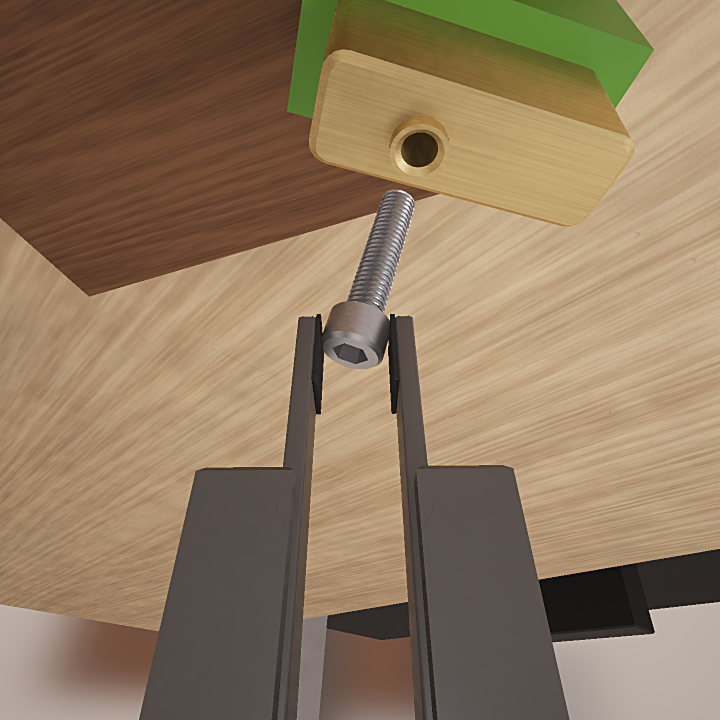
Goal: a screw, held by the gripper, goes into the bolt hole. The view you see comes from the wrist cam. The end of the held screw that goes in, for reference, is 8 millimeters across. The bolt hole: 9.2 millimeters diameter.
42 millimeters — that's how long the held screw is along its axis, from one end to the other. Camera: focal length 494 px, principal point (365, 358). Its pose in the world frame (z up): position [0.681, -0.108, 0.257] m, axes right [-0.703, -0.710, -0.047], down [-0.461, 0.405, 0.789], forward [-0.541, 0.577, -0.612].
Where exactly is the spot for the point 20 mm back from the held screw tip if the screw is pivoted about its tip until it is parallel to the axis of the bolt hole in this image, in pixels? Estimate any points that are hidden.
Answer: (397, 260)

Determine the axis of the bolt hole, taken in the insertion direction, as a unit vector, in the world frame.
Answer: [0.00, 0.00, -1.00]

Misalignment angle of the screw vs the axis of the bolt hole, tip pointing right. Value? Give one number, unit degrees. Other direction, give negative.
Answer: 12

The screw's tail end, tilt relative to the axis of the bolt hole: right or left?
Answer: left

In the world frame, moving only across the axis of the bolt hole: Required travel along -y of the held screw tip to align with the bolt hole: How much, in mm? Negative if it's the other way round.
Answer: 5

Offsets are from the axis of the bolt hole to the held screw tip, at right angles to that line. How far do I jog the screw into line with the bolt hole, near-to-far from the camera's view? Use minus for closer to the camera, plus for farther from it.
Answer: -2 mm

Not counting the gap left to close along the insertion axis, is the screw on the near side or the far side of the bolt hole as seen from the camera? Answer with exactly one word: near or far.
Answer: far

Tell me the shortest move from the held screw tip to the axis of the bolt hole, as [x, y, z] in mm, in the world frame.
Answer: [-1.7, -5.2, 0.0]

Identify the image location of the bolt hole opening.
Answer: (419, 153)

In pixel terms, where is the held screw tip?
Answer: (398, 202)

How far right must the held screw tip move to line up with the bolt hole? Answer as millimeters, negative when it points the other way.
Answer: 5

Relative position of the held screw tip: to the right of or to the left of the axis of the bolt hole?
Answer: left

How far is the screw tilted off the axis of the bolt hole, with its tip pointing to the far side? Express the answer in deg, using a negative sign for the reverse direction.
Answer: -6

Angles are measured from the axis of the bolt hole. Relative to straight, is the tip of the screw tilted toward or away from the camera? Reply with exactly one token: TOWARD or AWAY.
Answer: TOWARD

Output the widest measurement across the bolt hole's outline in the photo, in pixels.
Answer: 38

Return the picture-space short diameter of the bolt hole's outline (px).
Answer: 35

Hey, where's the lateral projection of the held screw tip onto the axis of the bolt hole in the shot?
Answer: (421, 193)

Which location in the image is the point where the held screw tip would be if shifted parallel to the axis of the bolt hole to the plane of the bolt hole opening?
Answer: (398, 162)

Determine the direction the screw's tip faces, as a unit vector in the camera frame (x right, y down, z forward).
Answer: [0.25, -0.84, 0.49]
